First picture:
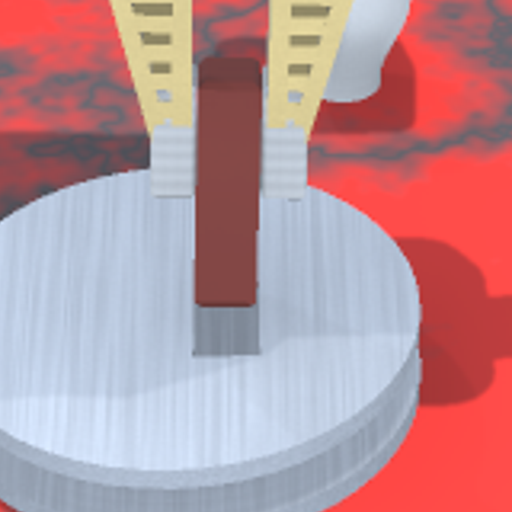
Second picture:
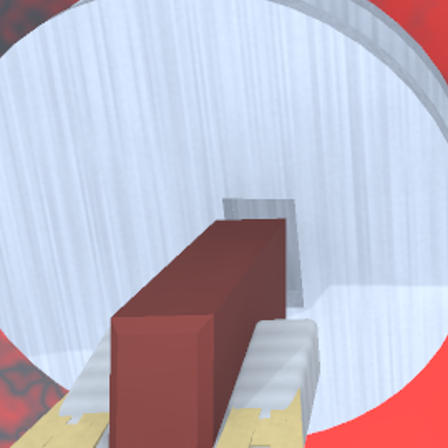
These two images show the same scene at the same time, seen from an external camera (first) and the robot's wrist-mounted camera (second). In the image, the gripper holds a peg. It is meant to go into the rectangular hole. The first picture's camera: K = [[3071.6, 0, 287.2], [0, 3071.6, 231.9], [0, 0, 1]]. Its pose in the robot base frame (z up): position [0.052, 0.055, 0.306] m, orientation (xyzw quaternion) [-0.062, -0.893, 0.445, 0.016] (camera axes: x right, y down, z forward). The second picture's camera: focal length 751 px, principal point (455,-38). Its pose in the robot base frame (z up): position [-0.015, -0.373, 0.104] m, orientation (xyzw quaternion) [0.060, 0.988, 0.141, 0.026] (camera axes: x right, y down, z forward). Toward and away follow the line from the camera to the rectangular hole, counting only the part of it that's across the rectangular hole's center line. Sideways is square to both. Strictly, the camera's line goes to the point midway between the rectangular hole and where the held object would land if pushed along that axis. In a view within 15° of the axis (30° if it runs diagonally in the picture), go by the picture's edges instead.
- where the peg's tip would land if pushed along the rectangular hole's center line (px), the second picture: (264,256)
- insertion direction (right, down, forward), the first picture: [0.03, 0.80, 0.60]
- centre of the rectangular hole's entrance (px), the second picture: (264,254)
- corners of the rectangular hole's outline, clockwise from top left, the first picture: (193,282), (259,280), (260,355), (192,357)
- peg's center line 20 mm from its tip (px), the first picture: (228,163)
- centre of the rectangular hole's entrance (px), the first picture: (226,318)
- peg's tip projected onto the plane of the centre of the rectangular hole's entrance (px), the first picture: (226,319)
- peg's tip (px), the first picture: (224,291)
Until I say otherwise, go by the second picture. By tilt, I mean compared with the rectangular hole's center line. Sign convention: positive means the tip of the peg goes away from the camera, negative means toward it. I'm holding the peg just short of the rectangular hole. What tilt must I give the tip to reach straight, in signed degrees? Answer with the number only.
-20
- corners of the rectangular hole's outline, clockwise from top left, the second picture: (222,198), (294,198), (304,307), (235,306)
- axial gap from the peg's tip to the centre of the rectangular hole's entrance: 5.4 mm
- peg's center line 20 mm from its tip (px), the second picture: (207,348)
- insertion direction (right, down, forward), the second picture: [0.04, -0.28, 0.96]
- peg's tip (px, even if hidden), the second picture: (252,282)
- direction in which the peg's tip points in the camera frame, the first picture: [-0.03, 0.96, 0.29]
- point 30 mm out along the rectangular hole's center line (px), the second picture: (182,445)
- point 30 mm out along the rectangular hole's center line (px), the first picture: (218,157)
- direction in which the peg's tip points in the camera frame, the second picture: [-0.02, 0.07, 1.00]
